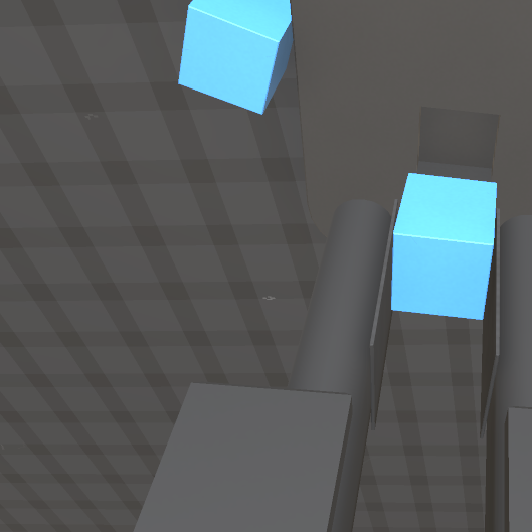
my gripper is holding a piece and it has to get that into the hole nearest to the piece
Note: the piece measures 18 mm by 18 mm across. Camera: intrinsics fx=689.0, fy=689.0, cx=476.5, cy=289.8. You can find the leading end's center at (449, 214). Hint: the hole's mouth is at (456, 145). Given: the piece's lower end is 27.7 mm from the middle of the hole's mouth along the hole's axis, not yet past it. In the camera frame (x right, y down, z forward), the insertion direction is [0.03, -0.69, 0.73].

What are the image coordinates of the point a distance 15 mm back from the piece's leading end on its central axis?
(443, 255)
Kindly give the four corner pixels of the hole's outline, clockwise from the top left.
(419, 106), (500, 114), (491, 181), (416, 173)
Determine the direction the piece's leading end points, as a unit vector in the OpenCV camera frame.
[0.05, -0.62, 0.78]
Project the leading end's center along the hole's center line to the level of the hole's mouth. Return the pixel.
(456, 145)
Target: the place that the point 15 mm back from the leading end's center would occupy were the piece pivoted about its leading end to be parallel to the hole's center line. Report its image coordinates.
(444, 261)
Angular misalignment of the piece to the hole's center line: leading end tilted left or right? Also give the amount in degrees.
1 degree right
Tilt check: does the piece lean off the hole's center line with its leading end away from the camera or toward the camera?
away
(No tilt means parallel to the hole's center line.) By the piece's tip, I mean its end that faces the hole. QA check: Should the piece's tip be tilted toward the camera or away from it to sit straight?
The tip should be tilted 5° toward the camera.
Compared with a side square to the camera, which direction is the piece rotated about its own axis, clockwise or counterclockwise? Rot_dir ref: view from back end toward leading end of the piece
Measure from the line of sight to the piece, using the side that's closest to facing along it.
counterclockwise
